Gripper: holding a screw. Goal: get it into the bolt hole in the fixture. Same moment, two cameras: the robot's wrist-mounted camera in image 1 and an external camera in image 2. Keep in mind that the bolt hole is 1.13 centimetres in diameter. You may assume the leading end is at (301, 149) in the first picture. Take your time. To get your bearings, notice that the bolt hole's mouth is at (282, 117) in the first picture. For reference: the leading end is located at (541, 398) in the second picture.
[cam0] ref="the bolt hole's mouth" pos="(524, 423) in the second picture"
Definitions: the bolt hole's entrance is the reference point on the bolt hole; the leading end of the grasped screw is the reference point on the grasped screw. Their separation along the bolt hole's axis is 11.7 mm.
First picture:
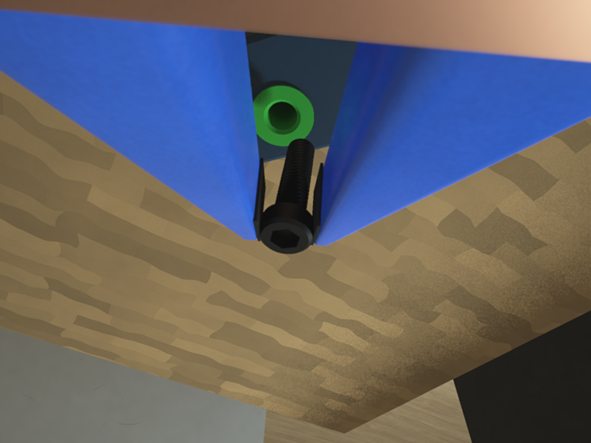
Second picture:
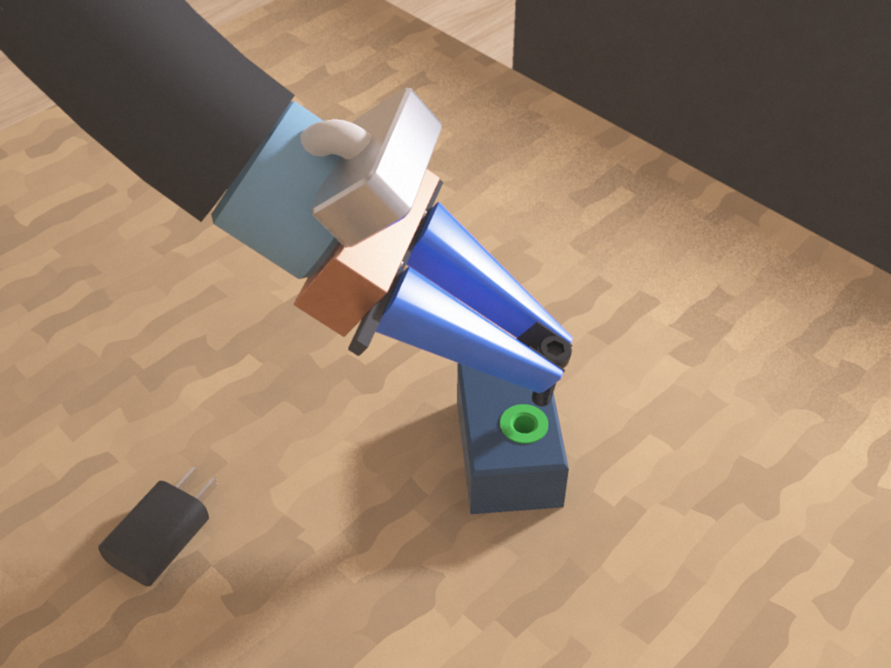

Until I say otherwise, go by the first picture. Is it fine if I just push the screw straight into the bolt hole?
Not yet. Swing the screw's rear end 4.4° right and 6.7° toward the camera, pivoting on its leading end. Move the screw 8.0 mm left and 5.9 mm toward the camera. Then push it straight in.
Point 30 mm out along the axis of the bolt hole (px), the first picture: (276, 159)
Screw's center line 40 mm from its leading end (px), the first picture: (286, 231)
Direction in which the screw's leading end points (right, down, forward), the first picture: [0.12, -0.72, 0.68]
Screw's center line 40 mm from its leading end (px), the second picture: (554, 351)
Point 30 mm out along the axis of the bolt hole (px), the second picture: (527, 384)
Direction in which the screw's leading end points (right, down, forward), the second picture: [-0.08, 0.59, 0.80]
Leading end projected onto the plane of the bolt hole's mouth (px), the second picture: (539, 413)
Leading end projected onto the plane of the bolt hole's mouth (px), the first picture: (302, 134)

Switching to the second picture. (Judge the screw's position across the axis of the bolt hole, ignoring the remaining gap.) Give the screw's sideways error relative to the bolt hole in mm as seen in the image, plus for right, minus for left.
+7.2 mm

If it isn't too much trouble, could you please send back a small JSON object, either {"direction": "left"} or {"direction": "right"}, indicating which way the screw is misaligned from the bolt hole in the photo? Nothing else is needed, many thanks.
{"direction": "right"}
